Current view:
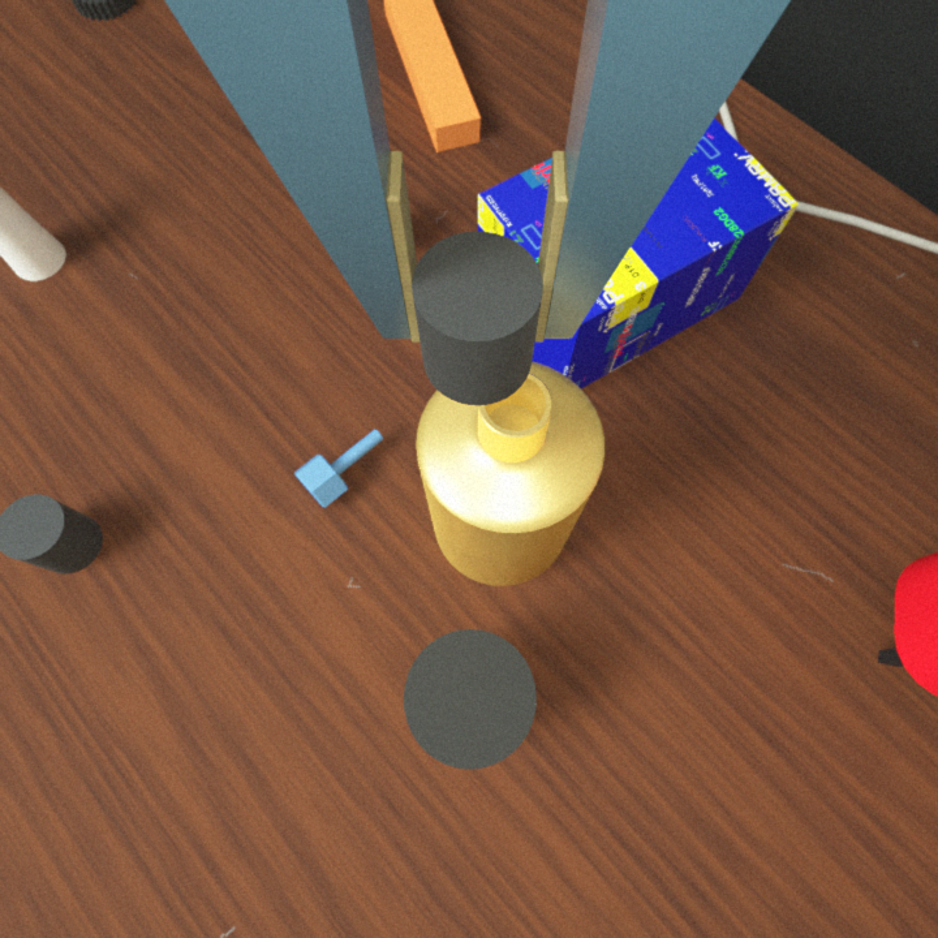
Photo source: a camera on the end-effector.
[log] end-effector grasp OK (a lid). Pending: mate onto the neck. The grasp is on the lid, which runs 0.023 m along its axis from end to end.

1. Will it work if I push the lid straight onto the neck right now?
Not yet. Move the lid 8 mm right and 1 mm closer to the camera. Then slide it straight on.
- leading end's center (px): (477, 357)
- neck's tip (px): (515, 402)
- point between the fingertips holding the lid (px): (477, 322)
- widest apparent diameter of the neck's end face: 75 px
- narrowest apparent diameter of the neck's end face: 67 px
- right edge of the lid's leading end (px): (531, 360)
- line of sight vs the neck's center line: 26.3°
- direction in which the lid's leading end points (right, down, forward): [0.00, 0.34, 0.94]
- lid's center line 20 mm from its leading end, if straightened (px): (477, 295)
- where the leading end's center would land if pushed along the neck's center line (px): (477, 397)
